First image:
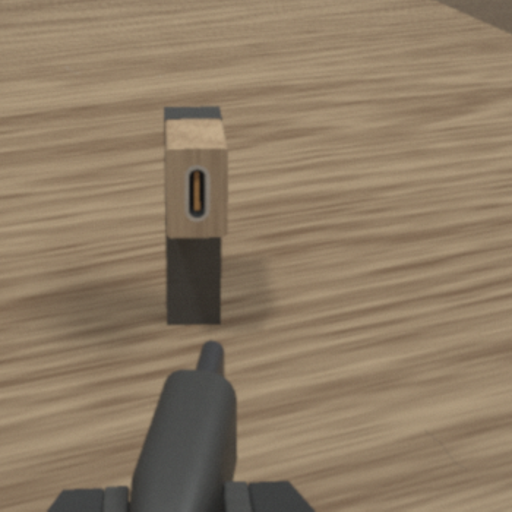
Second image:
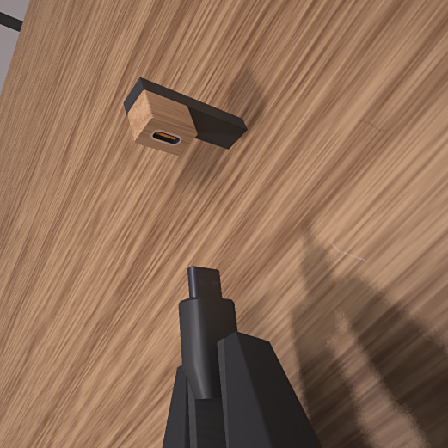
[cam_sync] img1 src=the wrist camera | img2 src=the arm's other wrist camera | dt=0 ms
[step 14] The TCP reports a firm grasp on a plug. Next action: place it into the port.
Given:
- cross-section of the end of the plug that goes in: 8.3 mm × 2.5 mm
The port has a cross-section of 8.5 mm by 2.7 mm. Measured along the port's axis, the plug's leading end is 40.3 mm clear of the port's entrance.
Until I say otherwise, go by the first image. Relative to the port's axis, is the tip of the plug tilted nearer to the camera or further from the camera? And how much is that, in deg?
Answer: 3.5° further
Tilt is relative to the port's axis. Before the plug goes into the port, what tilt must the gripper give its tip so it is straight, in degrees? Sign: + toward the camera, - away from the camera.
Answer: +3.5°
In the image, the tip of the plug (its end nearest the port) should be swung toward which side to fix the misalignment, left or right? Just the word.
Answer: left
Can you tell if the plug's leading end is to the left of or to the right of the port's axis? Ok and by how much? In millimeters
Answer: 0 mm
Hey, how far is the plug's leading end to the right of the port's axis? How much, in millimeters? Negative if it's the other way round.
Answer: 0
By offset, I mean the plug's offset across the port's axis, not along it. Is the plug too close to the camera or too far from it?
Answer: Too close
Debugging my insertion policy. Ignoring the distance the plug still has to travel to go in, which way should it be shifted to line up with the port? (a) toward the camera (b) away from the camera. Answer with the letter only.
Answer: b
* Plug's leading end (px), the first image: (213, 372)
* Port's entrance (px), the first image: (197, 193)
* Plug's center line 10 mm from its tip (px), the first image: (195, 440)
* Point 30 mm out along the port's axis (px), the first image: (211, 317)
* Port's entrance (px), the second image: (166, 137)
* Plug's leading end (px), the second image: (203, 268)
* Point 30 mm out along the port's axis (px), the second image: (195, 228)
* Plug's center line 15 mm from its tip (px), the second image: (209, 340)
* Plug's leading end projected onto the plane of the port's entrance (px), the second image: (163, 138)
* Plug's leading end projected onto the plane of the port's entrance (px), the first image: (193, 189)
